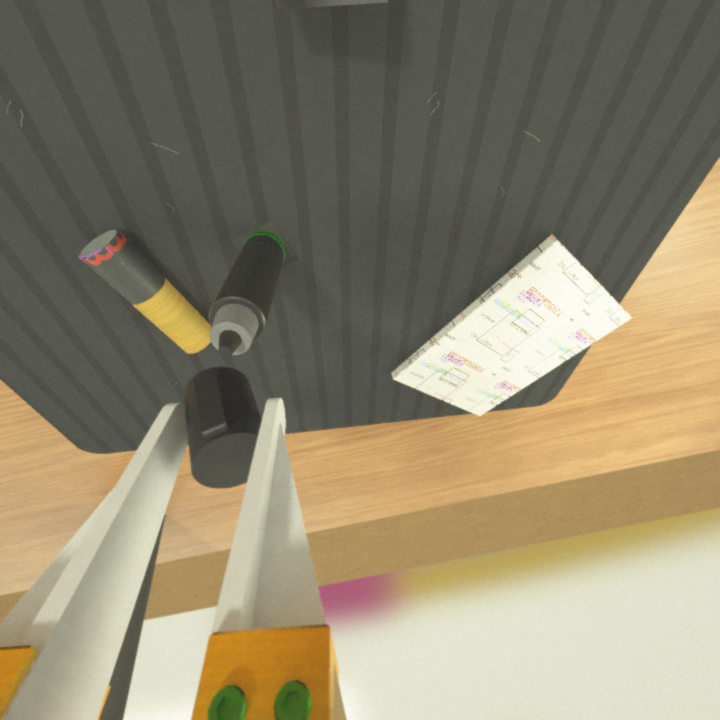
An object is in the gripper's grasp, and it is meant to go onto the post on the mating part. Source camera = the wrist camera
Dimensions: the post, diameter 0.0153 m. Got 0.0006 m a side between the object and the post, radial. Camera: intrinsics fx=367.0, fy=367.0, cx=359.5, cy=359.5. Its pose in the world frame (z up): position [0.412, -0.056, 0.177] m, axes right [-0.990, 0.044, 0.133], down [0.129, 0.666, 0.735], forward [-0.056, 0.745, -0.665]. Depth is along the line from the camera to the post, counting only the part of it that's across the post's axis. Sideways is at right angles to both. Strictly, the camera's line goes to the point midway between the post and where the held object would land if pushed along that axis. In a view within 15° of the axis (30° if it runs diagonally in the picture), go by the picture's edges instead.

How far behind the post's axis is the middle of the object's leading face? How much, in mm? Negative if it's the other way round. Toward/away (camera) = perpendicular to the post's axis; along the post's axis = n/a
4
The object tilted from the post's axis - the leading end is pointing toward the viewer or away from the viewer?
away
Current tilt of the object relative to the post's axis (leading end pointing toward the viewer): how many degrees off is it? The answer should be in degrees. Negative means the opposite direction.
-11
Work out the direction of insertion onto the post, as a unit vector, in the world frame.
[-0.07, 0.18, -0.98]
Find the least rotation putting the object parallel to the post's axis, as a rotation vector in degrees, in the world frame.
[0, 21, 4]
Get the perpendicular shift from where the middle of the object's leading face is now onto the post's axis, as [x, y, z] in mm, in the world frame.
[-0.1, -4.3, -0.8]
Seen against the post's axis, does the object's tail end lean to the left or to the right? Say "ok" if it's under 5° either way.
right
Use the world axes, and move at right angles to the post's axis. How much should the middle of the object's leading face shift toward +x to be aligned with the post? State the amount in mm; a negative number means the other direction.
0
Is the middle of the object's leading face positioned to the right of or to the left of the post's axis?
right
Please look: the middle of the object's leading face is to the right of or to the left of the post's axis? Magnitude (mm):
right, 2 mm
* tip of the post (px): x=225, y=351
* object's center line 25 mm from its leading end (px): x=231, y=451
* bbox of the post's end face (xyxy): [218, 346, 232, 357]
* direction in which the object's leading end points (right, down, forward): [-0.41, -0.54, 0.73]
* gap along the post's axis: 15 mm
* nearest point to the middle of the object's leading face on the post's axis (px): x=213, y=381
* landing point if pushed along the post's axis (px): x=229, y=362
